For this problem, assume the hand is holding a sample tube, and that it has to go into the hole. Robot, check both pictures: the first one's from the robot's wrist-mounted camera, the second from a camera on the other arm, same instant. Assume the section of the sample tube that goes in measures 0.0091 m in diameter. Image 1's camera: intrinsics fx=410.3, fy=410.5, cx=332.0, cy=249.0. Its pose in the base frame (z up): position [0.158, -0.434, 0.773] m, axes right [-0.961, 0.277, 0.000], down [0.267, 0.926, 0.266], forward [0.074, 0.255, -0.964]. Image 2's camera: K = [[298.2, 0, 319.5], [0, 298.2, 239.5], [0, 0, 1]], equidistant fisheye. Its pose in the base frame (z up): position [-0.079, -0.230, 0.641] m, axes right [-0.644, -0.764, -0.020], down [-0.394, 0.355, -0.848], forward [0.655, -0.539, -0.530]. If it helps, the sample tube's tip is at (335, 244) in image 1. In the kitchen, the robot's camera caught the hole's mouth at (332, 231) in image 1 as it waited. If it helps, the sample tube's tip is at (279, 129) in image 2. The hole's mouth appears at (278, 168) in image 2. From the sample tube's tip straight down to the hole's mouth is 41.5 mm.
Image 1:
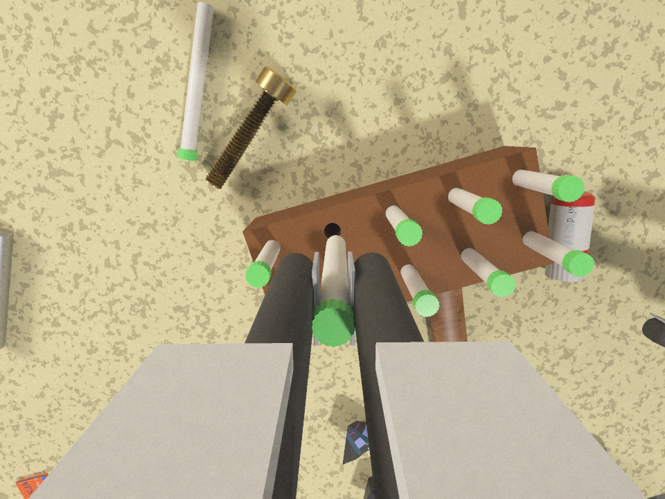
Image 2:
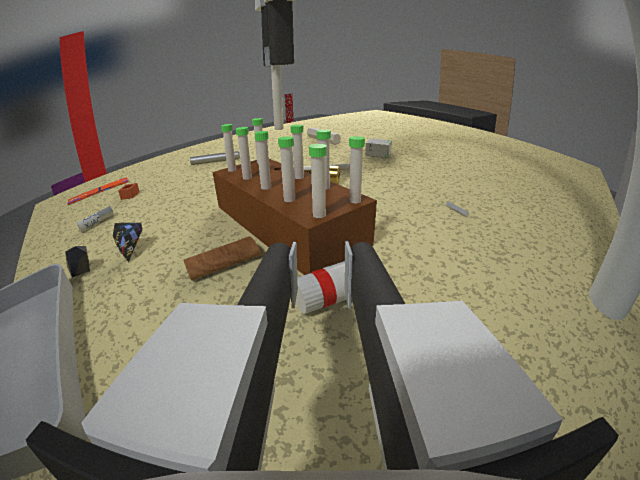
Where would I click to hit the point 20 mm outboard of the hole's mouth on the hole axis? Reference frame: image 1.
(332, 239)
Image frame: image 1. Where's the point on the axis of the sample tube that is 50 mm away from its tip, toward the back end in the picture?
(334, 279)
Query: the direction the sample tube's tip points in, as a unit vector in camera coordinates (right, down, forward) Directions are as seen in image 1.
[0.02, -0.26, 0.97]
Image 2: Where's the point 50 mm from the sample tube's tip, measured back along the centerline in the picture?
(276, 79)
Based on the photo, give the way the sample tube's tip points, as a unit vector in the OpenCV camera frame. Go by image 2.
[0.02, 0.86, 0.51]
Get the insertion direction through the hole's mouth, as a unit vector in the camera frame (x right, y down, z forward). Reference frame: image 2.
[0.02, 0.85, 0.53]
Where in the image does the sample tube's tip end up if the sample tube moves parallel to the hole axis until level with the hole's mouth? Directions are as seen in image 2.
(281, 168)
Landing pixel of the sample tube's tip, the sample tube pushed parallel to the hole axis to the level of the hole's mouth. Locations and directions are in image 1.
(335, 225)
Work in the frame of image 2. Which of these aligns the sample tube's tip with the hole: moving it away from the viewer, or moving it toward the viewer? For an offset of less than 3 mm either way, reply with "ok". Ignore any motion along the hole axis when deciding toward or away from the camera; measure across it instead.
ok
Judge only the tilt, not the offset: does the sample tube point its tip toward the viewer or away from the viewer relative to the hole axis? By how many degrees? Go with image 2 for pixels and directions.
toward, 1°
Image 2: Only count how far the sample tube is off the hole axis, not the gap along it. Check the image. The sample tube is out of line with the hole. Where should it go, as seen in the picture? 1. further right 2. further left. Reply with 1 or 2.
2
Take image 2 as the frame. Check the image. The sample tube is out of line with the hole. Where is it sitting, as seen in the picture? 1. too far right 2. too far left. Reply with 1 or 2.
1
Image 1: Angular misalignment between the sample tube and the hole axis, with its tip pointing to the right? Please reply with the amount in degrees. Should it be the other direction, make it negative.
1
